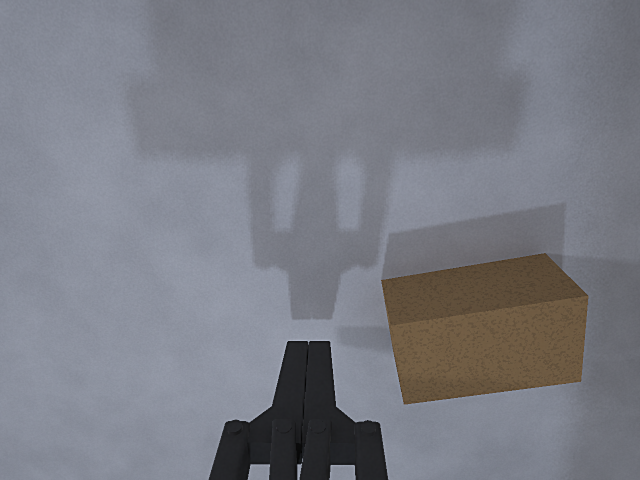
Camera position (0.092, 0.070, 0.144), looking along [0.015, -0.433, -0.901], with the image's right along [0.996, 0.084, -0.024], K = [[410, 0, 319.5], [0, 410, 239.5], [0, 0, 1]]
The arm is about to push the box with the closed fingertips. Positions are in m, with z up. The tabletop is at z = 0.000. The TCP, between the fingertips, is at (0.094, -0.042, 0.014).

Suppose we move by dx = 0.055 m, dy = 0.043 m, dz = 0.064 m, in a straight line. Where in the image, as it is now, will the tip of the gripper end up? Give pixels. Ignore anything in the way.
(558, 417)

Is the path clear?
Yes

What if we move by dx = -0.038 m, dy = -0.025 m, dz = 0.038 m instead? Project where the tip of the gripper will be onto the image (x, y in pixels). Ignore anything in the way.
(189, 473)
